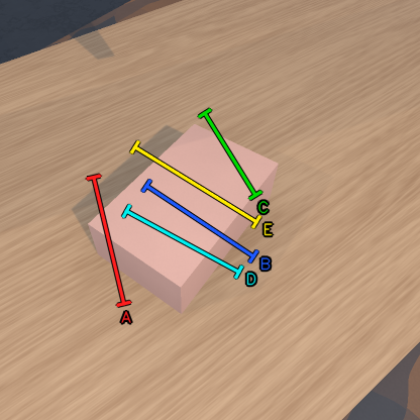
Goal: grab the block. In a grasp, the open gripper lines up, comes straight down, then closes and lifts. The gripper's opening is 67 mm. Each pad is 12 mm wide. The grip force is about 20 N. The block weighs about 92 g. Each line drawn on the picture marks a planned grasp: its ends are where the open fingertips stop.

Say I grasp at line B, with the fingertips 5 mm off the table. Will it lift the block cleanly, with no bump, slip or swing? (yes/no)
yes
